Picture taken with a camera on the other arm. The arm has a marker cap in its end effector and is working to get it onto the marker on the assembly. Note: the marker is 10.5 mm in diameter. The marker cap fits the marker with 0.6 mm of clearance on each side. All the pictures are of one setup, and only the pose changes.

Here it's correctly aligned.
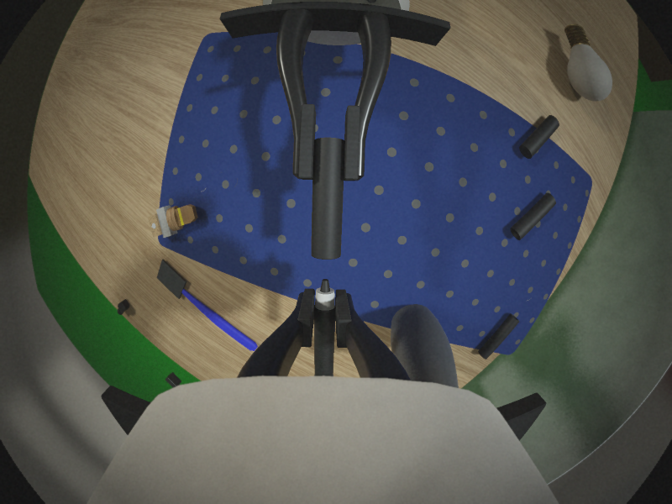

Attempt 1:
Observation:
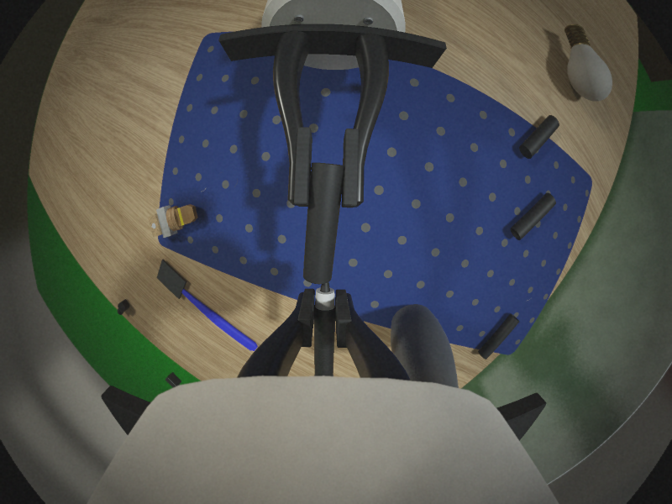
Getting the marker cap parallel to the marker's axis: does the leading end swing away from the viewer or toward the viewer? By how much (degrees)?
9° toward

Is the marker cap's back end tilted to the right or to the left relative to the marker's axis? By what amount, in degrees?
4° right

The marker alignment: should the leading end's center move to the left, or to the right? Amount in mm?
4.1 mm right

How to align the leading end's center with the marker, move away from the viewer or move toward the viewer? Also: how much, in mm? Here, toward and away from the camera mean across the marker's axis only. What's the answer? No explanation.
0.5 mm toward

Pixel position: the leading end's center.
(317, 277)

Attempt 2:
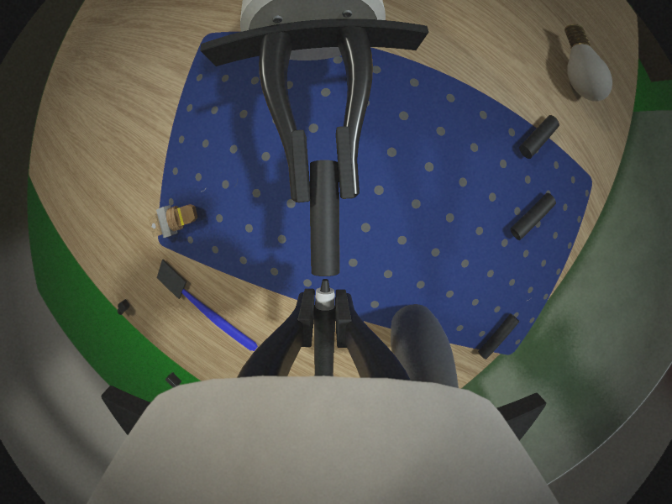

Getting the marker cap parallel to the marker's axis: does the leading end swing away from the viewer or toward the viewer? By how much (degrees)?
7° away

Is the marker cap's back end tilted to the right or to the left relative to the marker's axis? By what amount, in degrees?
2° left

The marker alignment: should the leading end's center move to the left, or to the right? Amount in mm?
0.1 mm right

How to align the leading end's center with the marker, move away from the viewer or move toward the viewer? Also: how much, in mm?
1.7 mm toward

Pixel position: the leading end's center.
(325, 273)

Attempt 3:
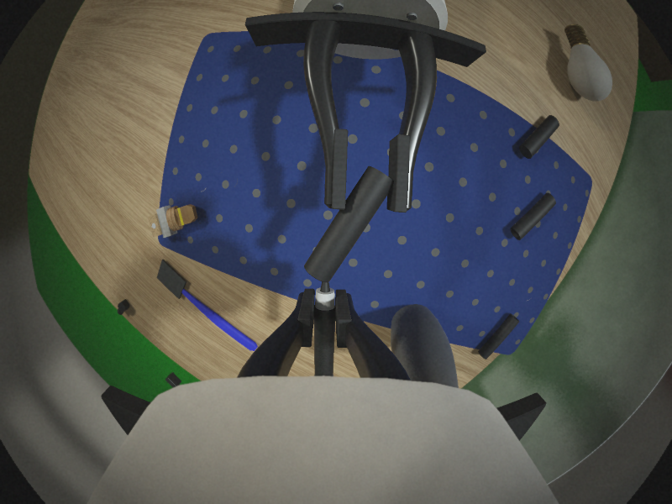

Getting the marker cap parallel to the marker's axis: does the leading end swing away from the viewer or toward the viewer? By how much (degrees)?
2° toward

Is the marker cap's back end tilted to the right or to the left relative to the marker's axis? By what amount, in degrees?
31° right

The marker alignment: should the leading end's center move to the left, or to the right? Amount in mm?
4.3 mm right

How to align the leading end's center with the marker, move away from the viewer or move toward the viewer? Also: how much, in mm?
4.1 mm away

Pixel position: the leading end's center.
(316, 273)

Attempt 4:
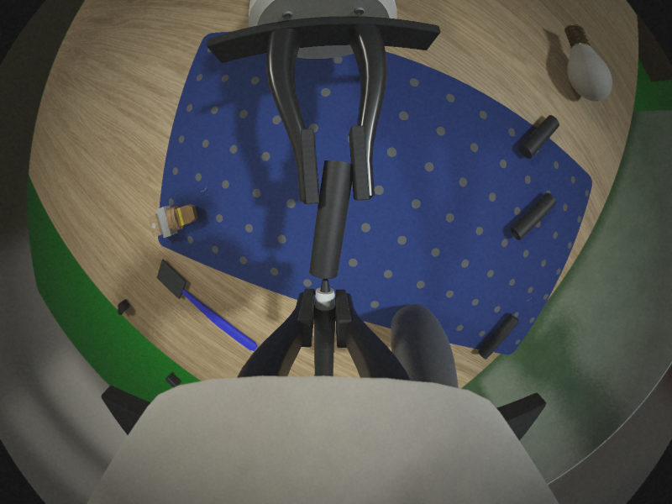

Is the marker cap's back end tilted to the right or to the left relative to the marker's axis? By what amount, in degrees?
6° right

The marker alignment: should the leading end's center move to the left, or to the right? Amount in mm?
1.1 mm right

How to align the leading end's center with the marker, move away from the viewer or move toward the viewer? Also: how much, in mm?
1.8 mm toward

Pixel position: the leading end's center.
(323, 273)

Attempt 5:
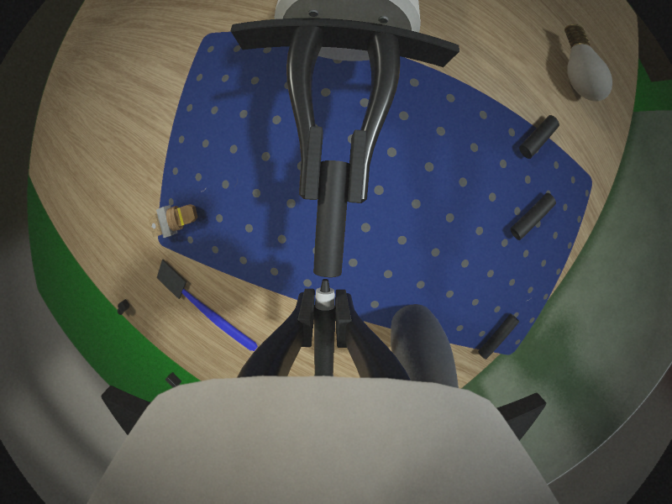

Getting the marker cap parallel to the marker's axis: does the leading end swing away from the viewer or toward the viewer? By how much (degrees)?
3° away

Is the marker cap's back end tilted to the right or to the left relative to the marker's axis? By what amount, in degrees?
2° right

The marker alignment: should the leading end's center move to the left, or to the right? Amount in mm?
1.0 mm left

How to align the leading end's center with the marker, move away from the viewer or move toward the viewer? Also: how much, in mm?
2.7 mm toward

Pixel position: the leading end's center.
(327, 273)

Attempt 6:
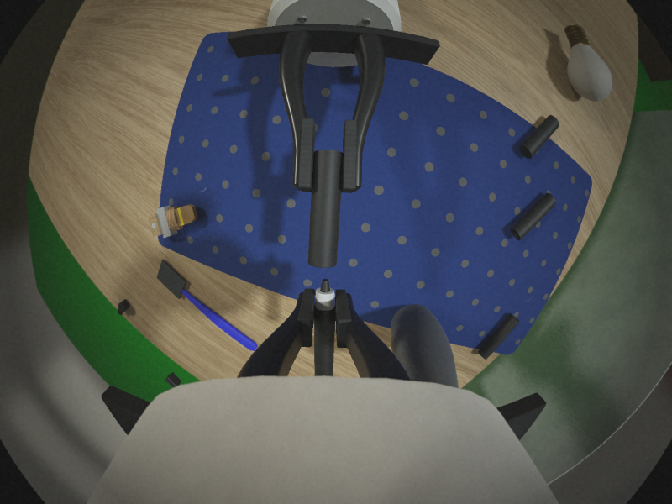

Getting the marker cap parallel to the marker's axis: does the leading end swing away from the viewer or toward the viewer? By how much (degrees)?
2° away

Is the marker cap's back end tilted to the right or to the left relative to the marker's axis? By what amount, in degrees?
2° right

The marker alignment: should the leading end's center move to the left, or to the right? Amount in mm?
1.7 mm right

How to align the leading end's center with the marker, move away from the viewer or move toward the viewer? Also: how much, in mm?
2.5 mm toward

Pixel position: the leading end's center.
(322, 264)

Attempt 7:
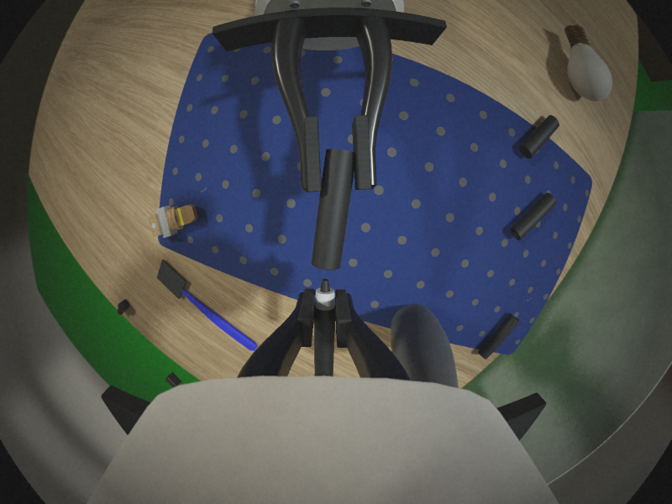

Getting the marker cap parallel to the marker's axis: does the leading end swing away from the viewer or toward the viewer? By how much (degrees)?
0°

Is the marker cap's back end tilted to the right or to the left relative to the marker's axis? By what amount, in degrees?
6° right

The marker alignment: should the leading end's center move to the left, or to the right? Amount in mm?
0.0 mm

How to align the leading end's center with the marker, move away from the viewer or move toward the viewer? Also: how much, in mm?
0.0 mm

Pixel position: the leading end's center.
(325, 265)
